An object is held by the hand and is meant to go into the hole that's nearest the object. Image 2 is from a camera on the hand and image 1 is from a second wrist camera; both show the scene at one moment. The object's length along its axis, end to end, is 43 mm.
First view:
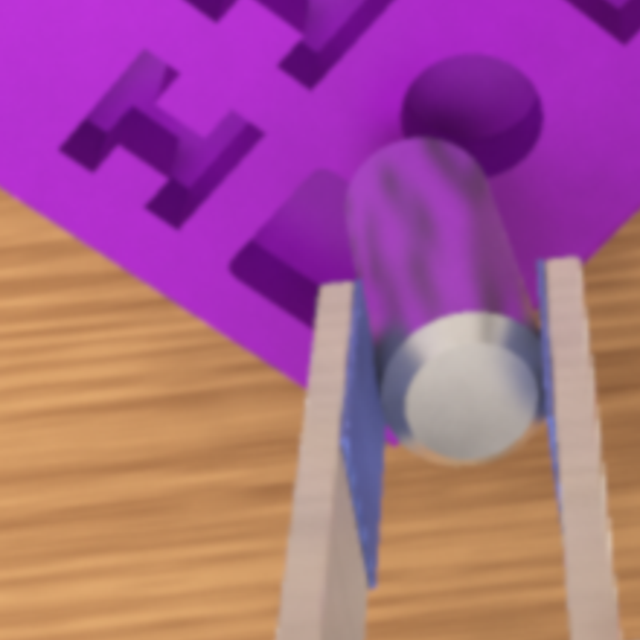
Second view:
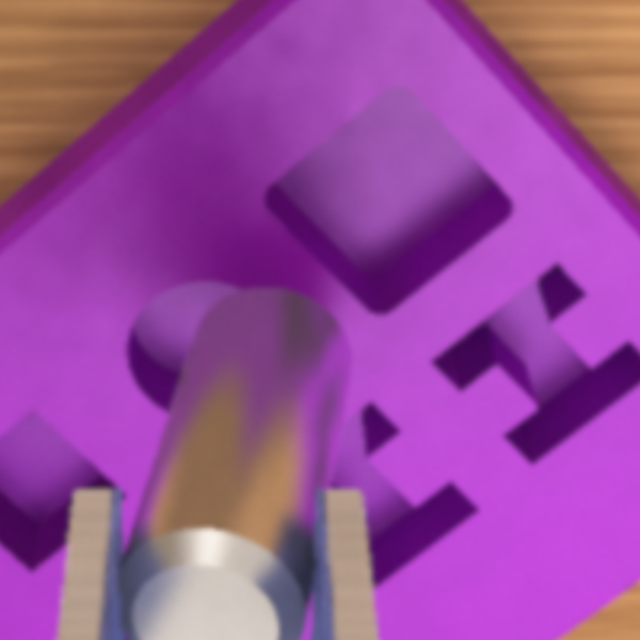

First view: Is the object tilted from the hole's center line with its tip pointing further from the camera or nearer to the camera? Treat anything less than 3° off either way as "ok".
Further
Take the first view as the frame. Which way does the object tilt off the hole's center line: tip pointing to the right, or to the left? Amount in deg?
Left, 8°
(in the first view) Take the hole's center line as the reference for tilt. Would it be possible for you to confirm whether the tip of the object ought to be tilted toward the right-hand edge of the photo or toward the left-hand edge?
It ought to be tilted toward the right-hand edge.
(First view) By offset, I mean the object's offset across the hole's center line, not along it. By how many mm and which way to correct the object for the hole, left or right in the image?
6.2 mm right
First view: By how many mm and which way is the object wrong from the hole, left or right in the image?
6.2 mm left
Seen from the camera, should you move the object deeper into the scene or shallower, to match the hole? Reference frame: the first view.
Shallower
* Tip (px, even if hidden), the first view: (415, 197)
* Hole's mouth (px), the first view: (471, 117)
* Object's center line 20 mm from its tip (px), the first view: (438, 281)
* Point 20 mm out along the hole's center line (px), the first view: (472, 210)
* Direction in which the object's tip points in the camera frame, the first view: [-0.16, -0.36, 0.92]
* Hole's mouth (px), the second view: (205, 352)
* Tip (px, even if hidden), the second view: (274, 347)
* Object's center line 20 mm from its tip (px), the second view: (245, 461)
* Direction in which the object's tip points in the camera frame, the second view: [0.14, -0.48, 0.86]
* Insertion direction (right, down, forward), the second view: [-0.01, -0.42, 0.91]
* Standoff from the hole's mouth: 8.0 mm
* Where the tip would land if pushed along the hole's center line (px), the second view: (272, 311)
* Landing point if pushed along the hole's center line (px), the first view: (417, 161)
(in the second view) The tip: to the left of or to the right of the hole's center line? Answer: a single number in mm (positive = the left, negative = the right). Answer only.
-7.0
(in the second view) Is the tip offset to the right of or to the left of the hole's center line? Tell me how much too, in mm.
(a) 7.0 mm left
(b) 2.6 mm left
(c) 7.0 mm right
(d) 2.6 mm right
c
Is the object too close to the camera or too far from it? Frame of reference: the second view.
Too close
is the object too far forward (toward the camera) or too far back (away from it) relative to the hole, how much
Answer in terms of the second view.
too far forward, 4.7 mm
